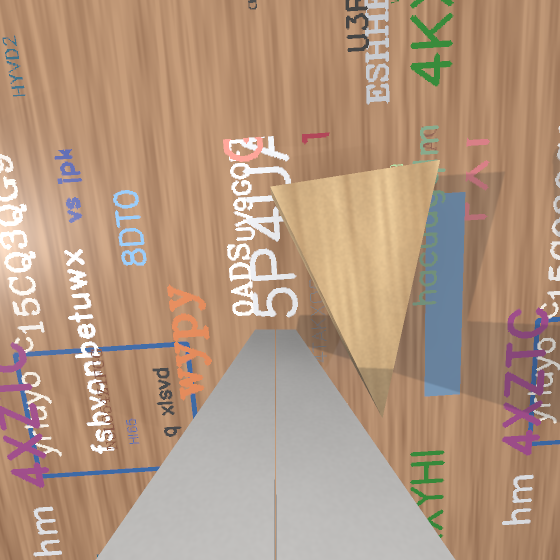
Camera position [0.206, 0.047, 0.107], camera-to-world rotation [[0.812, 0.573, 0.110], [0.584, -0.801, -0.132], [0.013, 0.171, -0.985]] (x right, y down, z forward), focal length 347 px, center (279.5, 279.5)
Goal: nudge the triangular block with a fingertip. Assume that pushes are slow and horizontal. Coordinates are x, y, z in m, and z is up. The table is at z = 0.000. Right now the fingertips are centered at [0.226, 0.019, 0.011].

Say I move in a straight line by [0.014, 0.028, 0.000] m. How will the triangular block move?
It slides, and turns counterclockwise by about 45° (seen from above).

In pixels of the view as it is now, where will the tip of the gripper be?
[373, 290]

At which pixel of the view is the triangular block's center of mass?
[348, 254]

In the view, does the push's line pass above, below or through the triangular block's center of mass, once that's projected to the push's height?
Below it

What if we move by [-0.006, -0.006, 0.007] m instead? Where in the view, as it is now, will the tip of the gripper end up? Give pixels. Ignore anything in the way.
[241, 355]
